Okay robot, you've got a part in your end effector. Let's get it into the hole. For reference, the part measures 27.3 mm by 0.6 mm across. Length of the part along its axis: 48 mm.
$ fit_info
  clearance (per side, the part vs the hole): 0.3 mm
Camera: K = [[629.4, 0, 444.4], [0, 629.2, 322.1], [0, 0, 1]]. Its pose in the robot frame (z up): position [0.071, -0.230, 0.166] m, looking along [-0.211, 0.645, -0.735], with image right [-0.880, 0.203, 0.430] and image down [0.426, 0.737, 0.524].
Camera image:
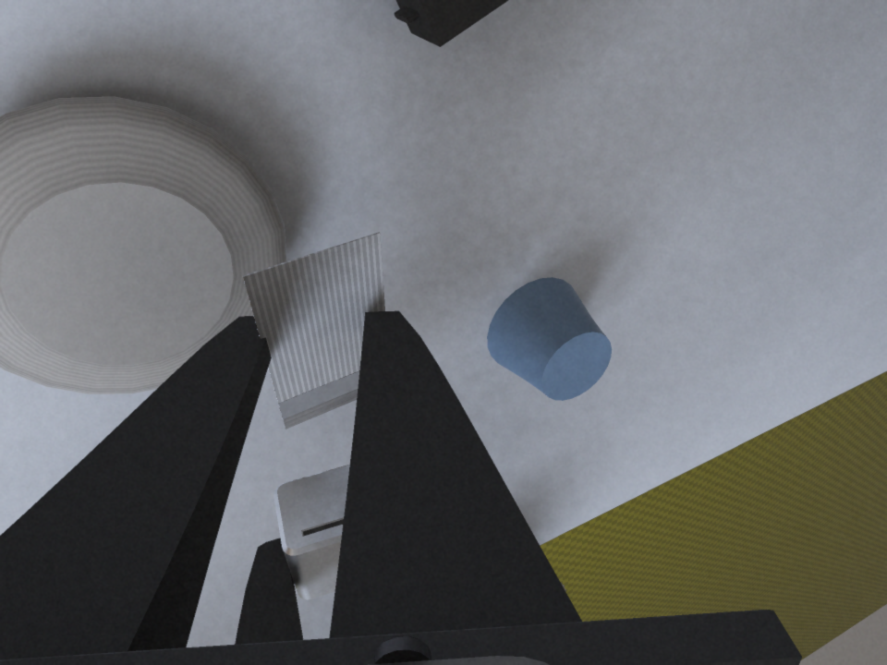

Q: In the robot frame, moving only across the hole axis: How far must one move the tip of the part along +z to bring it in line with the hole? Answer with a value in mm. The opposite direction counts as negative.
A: 11.8
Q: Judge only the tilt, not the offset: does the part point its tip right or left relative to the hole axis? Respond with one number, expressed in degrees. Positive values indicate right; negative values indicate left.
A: -0.5
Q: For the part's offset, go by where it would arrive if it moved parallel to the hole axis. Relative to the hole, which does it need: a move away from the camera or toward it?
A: toward
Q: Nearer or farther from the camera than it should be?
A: farther
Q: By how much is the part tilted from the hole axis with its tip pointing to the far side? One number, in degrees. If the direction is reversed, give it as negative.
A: 6.4
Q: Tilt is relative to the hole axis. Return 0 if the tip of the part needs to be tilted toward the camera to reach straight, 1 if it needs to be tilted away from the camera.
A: 0
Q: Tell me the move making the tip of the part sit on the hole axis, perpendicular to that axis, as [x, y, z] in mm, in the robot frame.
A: [2.9, 0.2, 11.8]
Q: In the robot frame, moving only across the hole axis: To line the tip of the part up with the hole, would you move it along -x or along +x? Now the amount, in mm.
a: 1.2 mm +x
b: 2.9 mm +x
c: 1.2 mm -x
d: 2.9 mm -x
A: b
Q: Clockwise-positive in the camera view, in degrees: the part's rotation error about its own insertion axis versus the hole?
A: -10.3°
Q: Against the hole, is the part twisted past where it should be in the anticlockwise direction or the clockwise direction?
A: anticlockwise
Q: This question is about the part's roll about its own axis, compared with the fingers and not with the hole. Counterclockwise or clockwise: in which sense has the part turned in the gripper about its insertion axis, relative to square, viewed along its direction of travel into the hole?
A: Counterclockwise
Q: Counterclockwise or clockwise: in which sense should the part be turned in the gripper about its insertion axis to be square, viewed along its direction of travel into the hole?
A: Clockwise
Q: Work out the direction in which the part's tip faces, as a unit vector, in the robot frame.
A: [0.16, 0.97, -0.17]
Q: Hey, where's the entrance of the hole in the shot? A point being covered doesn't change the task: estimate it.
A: [357, 516]
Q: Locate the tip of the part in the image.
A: [339, 405]
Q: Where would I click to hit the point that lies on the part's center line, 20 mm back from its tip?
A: [330, 351]
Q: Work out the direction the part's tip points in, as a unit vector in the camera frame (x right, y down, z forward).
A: [-0.02, 0.70, 0.72]
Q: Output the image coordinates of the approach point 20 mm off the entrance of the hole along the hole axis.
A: [348, 468]
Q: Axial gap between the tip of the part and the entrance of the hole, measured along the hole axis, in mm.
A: 28.9 mm
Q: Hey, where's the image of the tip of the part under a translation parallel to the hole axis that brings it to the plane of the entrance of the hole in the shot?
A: [352, 478]
